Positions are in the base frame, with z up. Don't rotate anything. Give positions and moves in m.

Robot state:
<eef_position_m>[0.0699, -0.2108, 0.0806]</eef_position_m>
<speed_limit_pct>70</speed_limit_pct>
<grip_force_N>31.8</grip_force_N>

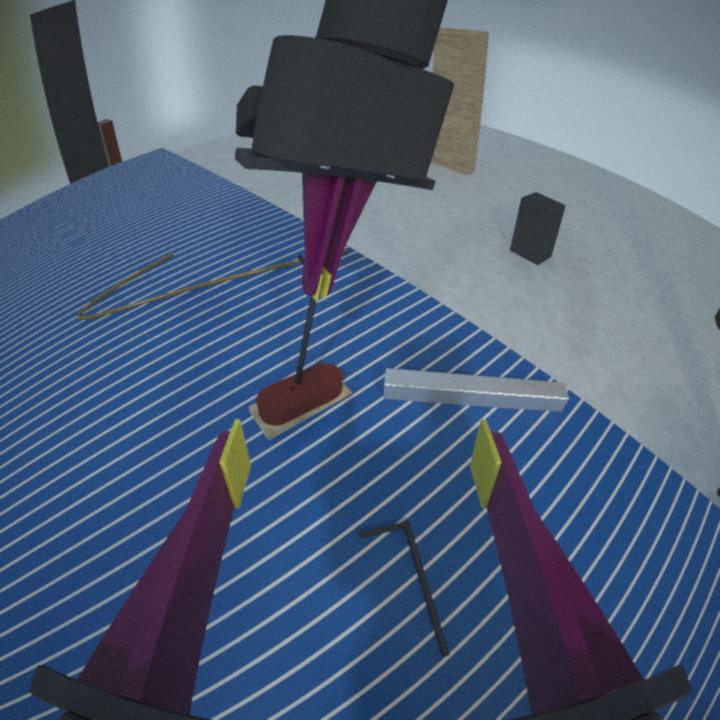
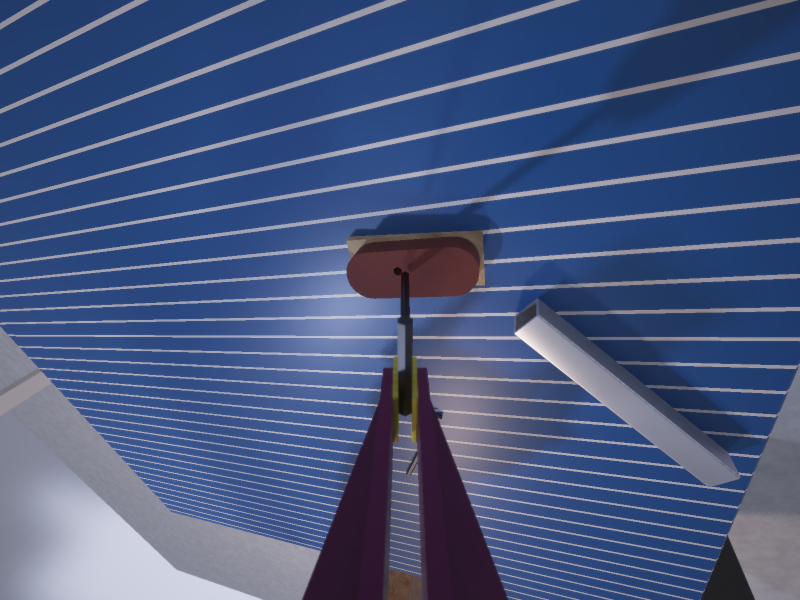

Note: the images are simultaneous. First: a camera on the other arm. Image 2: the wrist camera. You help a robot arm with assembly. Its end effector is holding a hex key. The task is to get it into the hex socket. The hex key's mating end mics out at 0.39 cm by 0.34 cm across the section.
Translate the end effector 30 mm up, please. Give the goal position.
[0.0699, -0.2108, 0.1106]
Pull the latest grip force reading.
31.8 N
